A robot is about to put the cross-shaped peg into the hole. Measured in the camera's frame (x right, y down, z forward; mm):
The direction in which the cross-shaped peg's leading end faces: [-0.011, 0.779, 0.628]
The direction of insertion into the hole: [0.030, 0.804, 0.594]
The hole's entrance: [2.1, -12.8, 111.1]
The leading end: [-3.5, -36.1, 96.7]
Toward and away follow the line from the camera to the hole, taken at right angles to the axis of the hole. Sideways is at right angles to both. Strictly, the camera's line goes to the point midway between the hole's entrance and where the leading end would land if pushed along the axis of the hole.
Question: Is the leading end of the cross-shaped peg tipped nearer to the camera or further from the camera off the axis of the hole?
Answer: further

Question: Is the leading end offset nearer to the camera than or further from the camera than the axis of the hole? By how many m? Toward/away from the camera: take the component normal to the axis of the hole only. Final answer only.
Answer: further, 0.0024 m

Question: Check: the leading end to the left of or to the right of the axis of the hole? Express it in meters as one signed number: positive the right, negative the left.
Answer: -0.0048

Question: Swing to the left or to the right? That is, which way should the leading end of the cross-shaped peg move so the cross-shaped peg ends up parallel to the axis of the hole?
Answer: right
